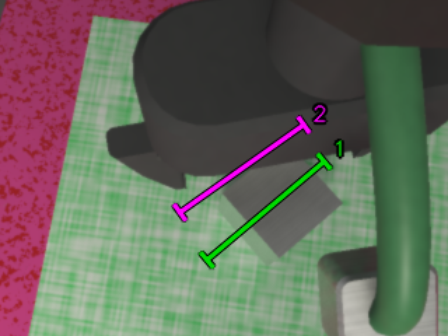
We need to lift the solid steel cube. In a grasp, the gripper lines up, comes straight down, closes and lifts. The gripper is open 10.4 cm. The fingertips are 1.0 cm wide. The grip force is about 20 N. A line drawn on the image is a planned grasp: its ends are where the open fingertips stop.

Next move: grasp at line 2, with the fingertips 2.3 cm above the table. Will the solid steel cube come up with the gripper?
No
